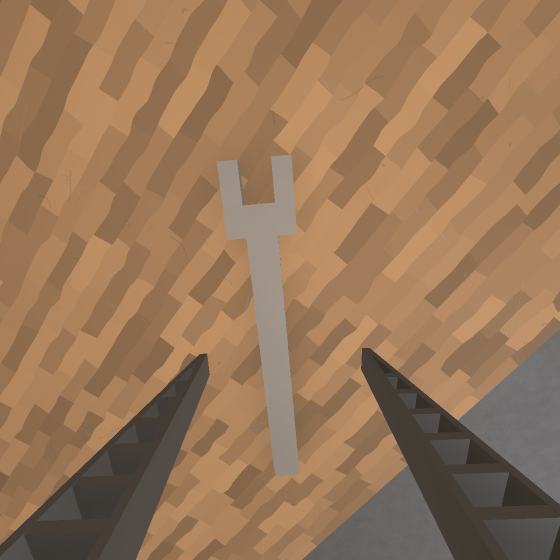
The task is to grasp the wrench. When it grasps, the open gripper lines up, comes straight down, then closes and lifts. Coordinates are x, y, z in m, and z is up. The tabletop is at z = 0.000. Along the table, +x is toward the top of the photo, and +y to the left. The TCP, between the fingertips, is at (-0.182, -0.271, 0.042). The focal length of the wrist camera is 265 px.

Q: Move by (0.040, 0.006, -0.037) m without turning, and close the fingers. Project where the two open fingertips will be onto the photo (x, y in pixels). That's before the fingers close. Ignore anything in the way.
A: (209, 282) and (341, 277)

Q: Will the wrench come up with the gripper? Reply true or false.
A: true
